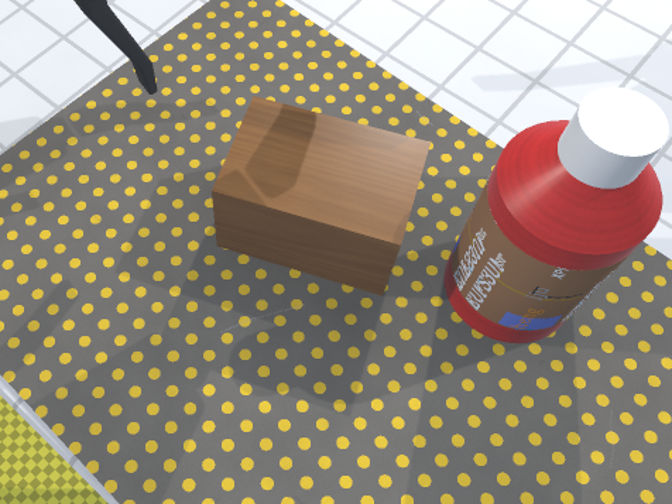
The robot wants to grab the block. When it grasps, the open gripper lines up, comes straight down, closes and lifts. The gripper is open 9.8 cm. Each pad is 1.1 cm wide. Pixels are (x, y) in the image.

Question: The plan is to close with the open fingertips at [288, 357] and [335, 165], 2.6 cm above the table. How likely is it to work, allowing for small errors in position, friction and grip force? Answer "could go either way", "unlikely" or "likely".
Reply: unlikely
